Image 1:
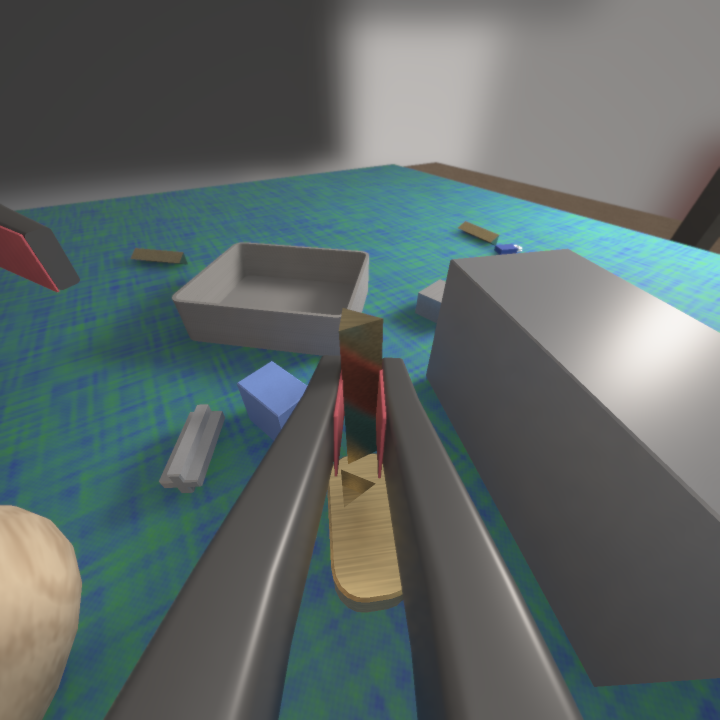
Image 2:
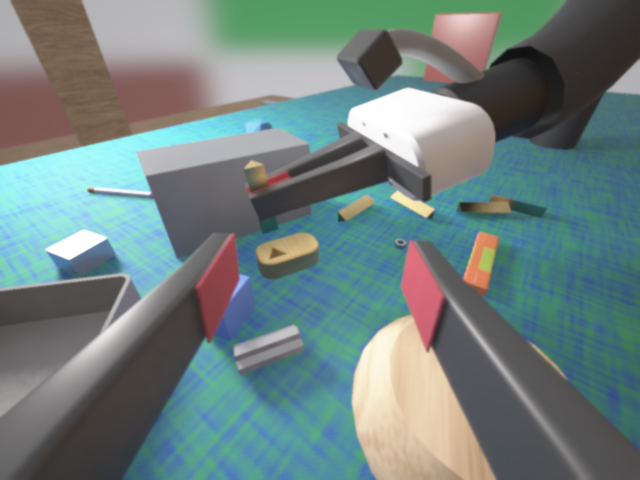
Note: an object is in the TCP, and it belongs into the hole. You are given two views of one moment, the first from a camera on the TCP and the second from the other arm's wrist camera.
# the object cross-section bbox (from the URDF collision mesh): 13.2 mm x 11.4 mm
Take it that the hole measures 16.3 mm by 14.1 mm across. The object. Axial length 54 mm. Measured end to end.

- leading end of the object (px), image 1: (359, 449)
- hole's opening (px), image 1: (353, 486)
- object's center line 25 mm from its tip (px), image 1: (357, 399)
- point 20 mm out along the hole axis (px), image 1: (353, 460)
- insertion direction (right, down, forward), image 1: [-0.01, 0.74, 0.67]
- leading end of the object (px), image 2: (269, 229)
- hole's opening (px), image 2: (276, 253)
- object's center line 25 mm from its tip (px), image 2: (262, 202)
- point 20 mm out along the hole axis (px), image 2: (274, 233)
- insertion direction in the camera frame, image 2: [0.00, 0.81, 0.59]
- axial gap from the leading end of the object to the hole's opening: 23 mm
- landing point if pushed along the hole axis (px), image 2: (272, 252)
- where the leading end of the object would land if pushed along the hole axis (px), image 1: (358, 479)
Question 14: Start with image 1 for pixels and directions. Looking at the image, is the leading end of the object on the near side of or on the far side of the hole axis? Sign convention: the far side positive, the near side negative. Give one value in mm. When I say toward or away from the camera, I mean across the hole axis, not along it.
3
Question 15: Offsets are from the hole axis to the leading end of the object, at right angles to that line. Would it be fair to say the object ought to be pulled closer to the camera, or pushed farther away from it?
pulled
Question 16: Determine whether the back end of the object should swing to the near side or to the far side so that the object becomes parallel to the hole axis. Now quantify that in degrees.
6° to the near side
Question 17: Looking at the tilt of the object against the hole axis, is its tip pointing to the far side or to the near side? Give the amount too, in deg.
6° to the near side
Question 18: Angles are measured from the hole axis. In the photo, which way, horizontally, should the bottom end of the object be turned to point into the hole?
Left
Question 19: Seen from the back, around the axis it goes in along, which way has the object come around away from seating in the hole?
Clockwise
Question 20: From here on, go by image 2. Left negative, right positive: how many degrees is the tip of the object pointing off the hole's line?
6°
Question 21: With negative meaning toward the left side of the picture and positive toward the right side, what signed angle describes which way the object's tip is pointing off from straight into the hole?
+6°
